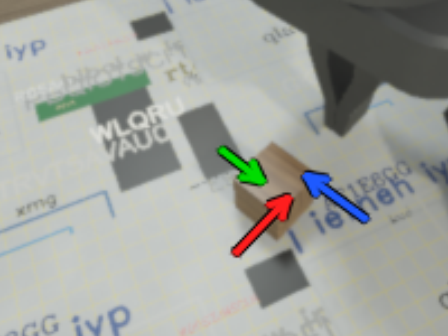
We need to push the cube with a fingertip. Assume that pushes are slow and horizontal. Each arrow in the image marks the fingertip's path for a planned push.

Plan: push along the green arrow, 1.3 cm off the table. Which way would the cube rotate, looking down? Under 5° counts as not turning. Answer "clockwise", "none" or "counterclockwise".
none
